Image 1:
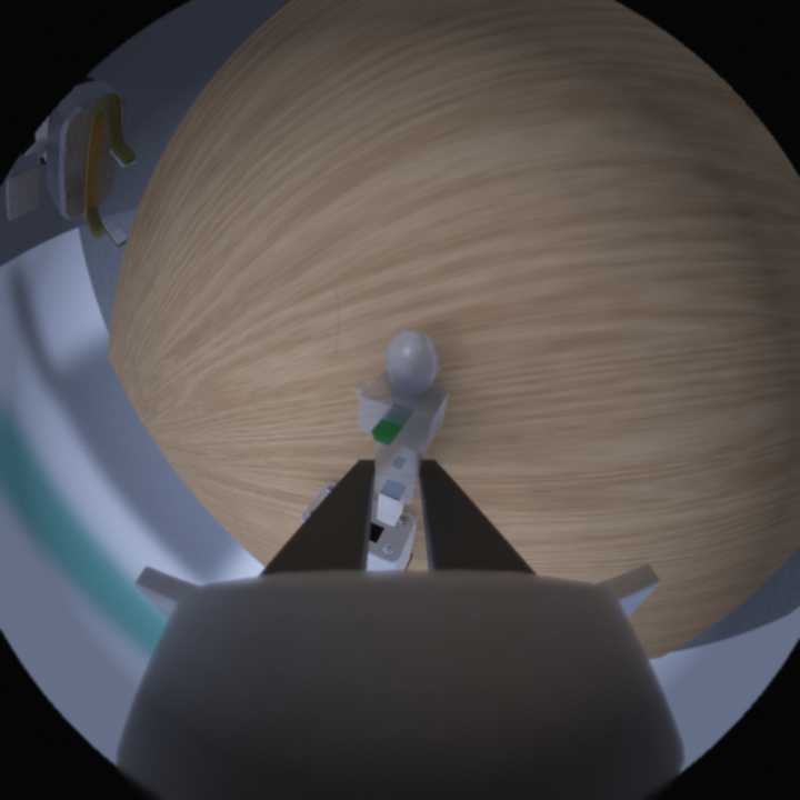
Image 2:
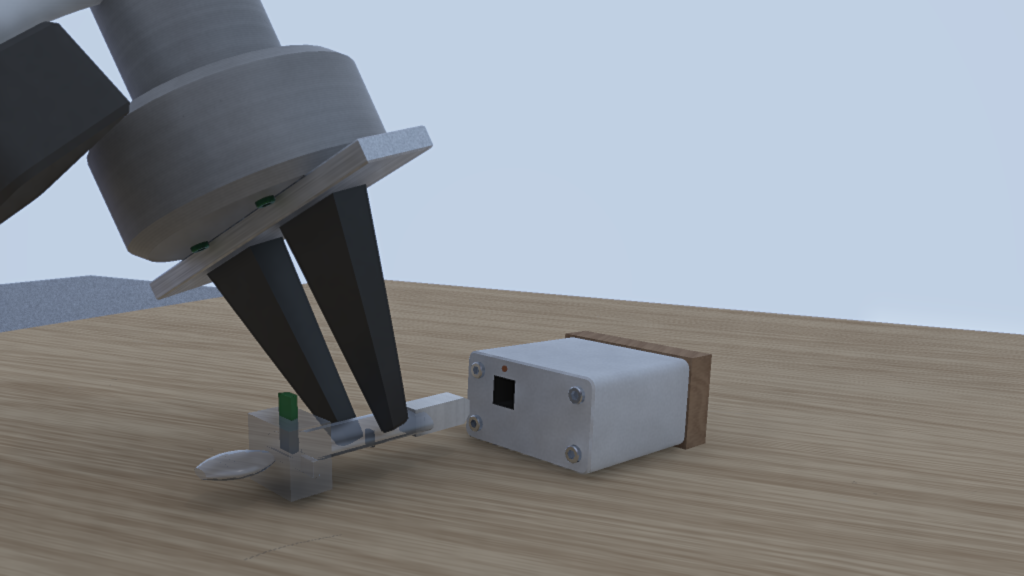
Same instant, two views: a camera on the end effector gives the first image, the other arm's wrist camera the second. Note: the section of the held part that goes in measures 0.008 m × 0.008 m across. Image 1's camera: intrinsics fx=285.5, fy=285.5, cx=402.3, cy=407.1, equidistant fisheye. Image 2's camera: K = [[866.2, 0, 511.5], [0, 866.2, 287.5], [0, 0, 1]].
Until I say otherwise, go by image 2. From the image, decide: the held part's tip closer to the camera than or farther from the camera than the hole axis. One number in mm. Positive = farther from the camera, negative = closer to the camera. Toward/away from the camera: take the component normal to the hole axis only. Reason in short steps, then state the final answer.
Image 2: tip at (464, 405), hole at (503, 392)
Image 1: tip at (388, 520), hole at (371, 531)
Let g be the gap along the axis, d the offset away from image 2's camera, and s the offset downward in image 2
s ≈ 1.6 mm
In image 2 it looks 12.3 mm out along the axis: 0.71 g + 0.7 d = 12.3
In image 1 it looks 7.7 mm across the axis (right is positive): 0.98 d + 0.19 s = 7.7
Solving: g = 9.9 mm, d = 7.5 mm
So: 7.5
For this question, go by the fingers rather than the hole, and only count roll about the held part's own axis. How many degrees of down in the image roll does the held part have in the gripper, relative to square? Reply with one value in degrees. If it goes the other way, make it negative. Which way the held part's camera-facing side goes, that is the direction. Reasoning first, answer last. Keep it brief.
Across its tip, its midline runs from (464, 398) to (464, 412)
Square in the fingers, that would run from (462, 398) to (466, 412)
So it's rolled about 24° down in the image
So: 24
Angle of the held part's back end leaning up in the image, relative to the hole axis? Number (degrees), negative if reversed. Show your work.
Tip at (464, 405)
50 mm back along its center line: (320, 442)
If it were straight, that would be at (323, 433)
The difference has a component of 8.8 px down in the image
At about 3.88 px/mm, that's 8.8 / 3.88 = 2.3 mm
Its back end leans asin(2.3 / 50) = 3° that way, so its tip points up in the image
So: -3
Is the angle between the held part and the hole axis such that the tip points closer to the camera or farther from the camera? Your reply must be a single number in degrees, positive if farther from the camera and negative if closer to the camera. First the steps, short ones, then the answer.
Tip at (464, 405)
50 mm back along its center line: (320, 442)
If it were straight, that would be at (323, 433)
The difference has a component of 5.7 px farther from the camera
At about 2.14 px/mm, that's 5.7 / 2.14 = 2.7 mm
Its back end leans asin(2.7 / 50) = 3° that way, so its tip points closer to the camera
So: -3
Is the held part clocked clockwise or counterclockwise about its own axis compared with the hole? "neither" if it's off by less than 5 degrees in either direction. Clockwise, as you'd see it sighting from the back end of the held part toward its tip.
neither
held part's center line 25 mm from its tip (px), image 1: (394, 484)
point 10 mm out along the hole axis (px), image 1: (371, 521)
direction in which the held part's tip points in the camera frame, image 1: [-0.11, 0.81, 0.57]
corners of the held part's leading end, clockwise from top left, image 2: (460, 396), (469, 399), (469, 413), (460, 410)
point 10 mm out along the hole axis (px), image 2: (480, 396)
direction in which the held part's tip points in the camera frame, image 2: [0.72, -0.10, 0.69]
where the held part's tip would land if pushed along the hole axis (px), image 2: (488, 400)
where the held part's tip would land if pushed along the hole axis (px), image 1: (388, 530)
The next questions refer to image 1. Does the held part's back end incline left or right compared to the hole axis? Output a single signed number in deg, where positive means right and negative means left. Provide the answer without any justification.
3
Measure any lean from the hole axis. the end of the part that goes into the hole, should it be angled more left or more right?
right
